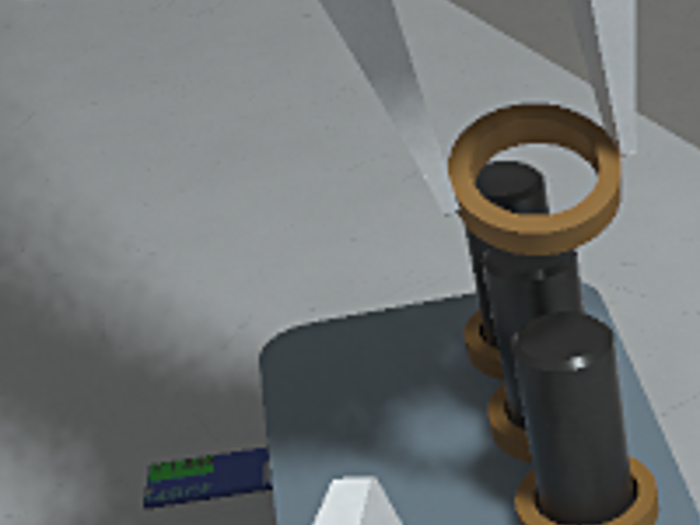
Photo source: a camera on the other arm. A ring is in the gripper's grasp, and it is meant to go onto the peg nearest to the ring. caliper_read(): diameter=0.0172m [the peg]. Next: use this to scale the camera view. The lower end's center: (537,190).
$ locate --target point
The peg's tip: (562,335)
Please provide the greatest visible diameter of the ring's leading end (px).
169
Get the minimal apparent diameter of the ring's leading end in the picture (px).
127
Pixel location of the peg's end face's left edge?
(517,341)
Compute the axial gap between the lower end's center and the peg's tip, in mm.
26
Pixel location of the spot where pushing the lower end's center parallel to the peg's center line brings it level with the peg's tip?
(559,331)
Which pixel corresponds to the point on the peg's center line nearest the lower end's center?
(540,194)
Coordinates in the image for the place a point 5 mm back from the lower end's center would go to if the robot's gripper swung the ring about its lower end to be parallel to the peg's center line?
(533,160)
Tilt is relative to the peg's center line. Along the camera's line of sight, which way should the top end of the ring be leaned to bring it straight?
Away from the camera
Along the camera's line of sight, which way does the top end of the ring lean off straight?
Toward the camera
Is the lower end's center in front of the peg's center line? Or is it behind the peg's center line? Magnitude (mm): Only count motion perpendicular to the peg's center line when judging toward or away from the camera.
1 mm behind
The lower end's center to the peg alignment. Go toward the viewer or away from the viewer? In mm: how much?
1 mm toward
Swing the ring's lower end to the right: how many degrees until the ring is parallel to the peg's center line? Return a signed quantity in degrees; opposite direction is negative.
2
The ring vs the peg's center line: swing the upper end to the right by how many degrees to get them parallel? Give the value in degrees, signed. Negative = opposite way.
-2
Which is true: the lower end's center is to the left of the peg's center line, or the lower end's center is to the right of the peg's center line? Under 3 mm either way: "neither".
neither
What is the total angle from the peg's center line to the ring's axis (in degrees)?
21
